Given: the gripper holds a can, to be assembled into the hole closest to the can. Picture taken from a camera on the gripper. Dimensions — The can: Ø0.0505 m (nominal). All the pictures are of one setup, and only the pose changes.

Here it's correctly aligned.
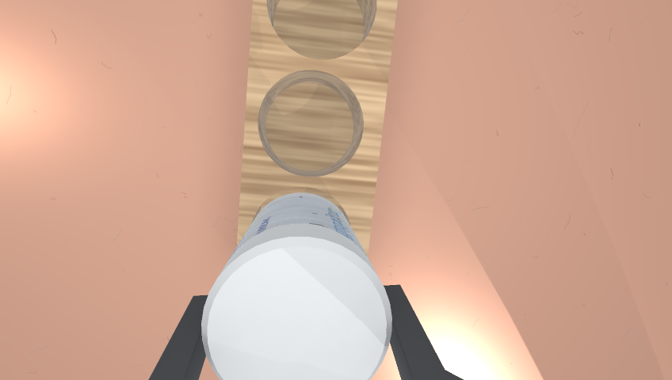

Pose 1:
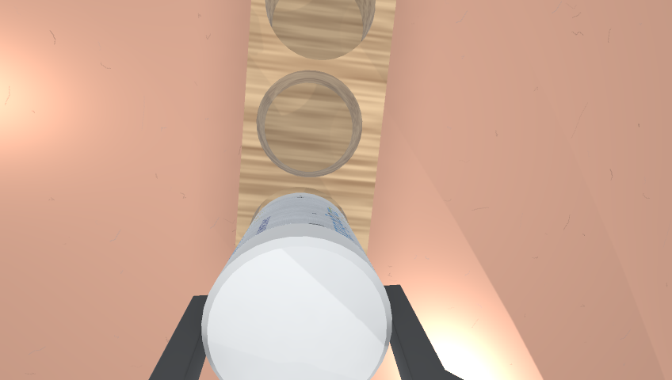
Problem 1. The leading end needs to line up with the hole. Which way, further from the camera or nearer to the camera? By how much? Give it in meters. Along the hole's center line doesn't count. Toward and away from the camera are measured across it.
0.000 m
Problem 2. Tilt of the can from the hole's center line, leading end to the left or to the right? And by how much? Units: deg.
0 deg
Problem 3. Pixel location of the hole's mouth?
(299, 237)
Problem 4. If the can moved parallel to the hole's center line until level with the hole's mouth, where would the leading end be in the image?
(300, 237)
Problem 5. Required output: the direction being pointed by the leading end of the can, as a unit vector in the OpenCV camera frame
[-0.08, -0.13, 0.99]
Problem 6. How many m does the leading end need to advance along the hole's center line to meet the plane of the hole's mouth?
0.010 m

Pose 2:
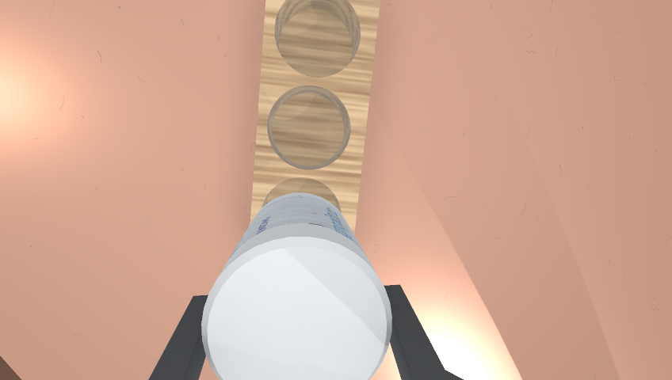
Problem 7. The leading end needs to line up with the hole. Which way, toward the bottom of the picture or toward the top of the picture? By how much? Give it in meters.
0.000 m
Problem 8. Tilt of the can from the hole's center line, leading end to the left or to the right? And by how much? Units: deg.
0 deg
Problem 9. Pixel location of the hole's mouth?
(301, 217)
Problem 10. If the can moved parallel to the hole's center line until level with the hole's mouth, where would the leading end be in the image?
(300, 217)
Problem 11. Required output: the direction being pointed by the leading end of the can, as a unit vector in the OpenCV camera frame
[-0.08, -0.13, 0.99]
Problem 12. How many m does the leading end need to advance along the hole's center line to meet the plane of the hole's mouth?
Unclear from nearly end-on: probably 0.039 to 0.062 m. A look from the side would help.

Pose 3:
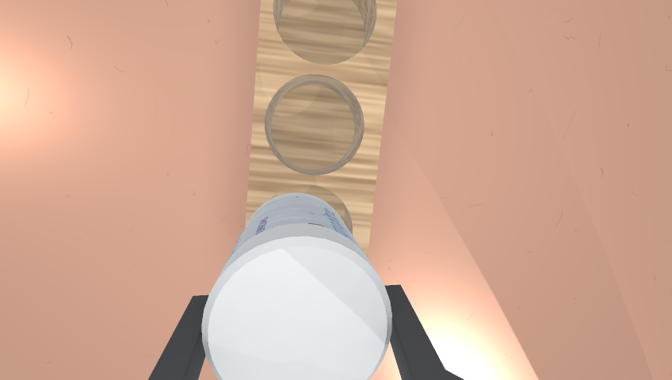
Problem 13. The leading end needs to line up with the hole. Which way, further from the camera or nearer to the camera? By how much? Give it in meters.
0.000 m
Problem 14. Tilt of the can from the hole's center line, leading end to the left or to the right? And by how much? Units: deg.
2 deg left
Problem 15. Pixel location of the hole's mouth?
(305, 231)
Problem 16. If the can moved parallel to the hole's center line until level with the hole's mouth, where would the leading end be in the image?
(296, 231)
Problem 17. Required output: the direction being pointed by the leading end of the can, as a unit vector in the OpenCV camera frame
[-0.11, -0.13, 0.99]
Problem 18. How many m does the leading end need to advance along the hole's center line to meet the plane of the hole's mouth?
0.021 m
